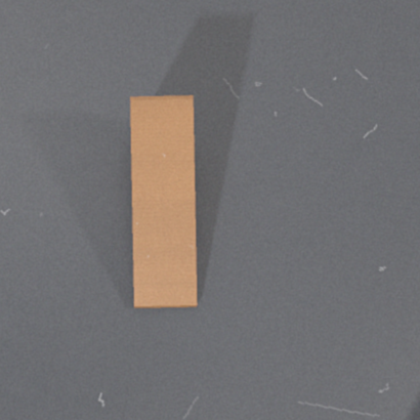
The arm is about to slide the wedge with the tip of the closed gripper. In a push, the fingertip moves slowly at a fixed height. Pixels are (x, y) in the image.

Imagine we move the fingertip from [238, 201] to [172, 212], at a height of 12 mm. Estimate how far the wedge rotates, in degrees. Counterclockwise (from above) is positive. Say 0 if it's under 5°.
-25
